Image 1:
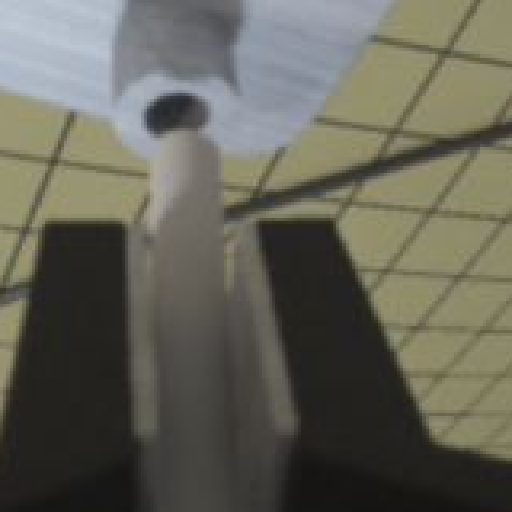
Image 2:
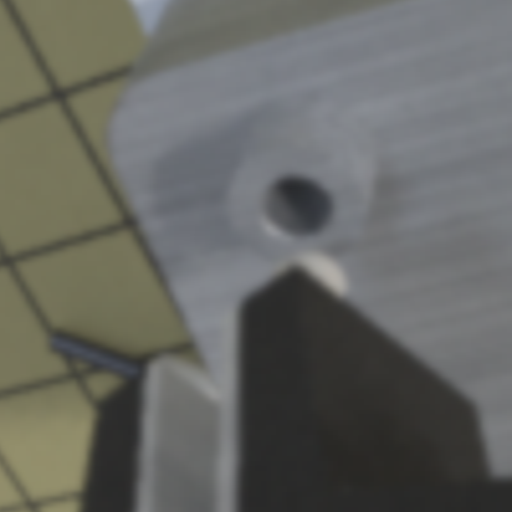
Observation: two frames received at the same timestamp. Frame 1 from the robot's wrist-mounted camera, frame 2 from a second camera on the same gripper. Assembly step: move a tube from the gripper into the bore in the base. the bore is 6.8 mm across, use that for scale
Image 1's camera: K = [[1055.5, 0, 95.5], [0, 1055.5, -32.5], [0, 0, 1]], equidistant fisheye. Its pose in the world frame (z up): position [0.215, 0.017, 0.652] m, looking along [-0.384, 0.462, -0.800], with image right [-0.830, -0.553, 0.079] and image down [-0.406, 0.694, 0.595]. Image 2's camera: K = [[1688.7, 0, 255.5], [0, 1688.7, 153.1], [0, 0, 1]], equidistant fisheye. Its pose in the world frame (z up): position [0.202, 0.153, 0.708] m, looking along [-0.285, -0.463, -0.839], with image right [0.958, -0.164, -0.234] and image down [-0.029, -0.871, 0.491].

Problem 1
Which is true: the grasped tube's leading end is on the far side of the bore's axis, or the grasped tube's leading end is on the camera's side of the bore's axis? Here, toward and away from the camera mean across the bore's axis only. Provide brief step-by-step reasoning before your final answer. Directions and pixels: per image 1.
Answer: Image 1: tip at [184, 154], bore at [177, 118]
Image 2: tip at [309, 283], bore at [296, 208]
Let g be the gap along the axis, d the offset away from image 1's camera, and s the offset to the right in image 1
s ≈ 0.4 mm
In image 1 it looks 3.5 mm out along the axis: 0.68 g + 0.73 d = 3.5
In image 2 it looks 6.3 mm out along the axis: 0.52 g - 0.4 d + 0.76 s = 6.3
Solving: g = 8.9 mm, d = -3.5 mm
Answer: camera's side

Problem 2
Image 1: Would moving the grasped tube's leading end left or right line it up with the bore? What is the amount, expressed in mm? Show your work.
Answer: Tip at [184, 154], bore at [177, 118]
Gap along the axis ≈ 8.9 mm
Pushed straight in, it lands at [179, 92]
Its miss has a component of 3.8 px right
Scale that way ≈ 9.78 px/mm
Offset = 3.8 / 9.78 = 0.4 mm
Answer: left, 0.4 mm

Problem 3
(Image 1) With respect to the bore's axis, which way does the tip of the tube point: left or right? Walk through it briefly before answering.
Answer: Tip at [184, 154]
30 mm back along its center line: [191, 430]
If it were straight, that would be at [207, 430]
The difference has a component of 16.1 px left
At about 13.28 px/mm, that's 16.1 / 13.28 = 1.2 mm
Its back end leans asin(1.2 / 30) = 2° that way, so its tip points right
Answer: right
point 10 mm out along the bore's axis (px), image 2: [281, 263]
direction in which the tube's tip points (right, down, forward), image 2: [0.13, -0.45, 0.88]
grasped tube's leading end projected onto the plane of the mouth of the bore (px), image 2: [321, 233]

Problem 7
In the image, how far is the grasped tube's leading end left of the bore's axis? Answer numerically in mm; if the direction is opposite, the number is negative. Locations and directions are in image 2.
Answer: -2.9

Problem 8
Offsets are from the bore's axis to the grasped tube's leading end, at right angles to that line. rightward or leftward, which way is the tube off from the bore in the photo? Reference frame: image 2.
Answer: rightward

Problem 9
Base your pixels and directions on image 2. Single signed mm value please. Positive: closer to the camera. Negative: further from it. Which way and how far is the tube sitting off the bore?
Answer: -2.0

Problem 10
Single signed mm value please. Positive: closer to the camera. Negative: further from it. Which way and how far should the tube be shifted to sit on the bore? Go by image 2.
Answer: 2.0
